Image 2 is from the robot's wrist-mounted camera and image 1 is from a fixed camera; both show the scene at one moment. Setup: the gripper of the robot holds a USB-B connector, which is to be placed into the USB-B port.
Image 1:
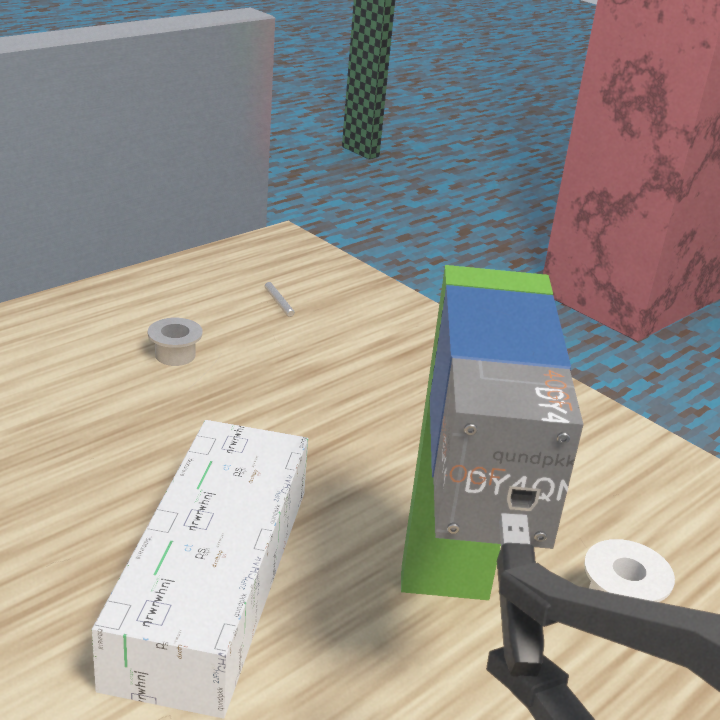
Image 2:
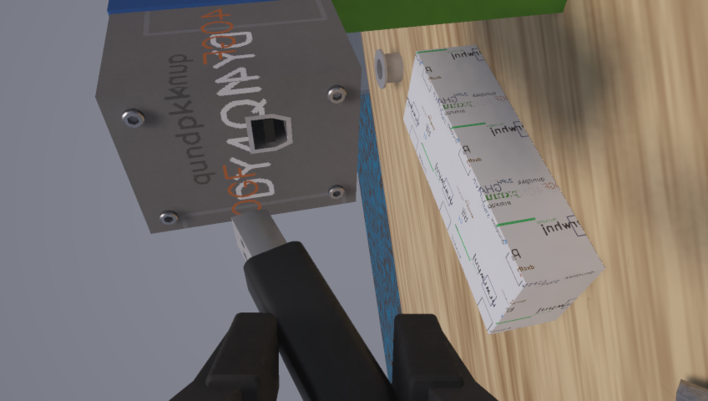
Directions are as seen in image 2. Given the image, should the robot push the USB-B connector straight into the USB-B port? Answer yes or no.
No. Tilt the USB-B connector's tail end 15.6° left and 2.3° farther from the camera, pivoting on its tip. Shift the USB-B connector 7.0 mm right and 6.3 mm closer to the camera. Then slide it straight in.

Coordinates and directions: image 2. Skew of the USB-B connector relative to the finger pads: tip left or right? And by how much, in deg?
28.3° left

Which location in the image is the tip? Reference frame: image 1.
(512, 520)

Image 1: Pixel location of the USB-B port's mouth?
(522, 498)

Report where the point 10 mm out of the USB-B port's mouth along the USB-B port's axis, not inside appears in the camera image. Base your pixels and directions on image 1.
(525, 518)

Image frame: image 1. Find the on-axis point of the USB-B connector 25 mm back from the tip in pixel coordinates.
(518, 590)

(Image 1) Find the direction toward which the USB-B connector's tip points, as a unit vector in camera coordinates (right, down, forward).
[0.02, -0.73, 0.68]

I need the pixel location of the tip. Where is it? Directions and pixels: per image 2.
(251, 224)

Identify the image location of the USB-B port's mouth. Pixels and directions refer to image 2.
(269, 133)

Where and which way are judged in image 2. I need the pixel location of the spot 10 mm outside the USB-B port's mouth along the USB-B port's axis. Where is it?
(275, 163)

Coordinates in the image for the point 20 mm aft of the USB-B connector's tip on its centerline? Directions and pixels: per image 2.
(291, 296)

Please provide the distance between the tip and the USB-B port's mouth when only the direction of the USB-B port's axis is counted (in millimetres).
20.1

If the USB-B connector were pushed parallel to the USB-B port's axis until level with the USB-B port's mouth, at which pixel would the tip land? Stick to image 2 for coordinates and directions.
(242, 159)

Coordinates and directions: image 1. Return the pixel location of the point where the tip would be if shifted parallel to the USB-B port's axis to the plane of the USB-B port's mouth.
(506, 480)
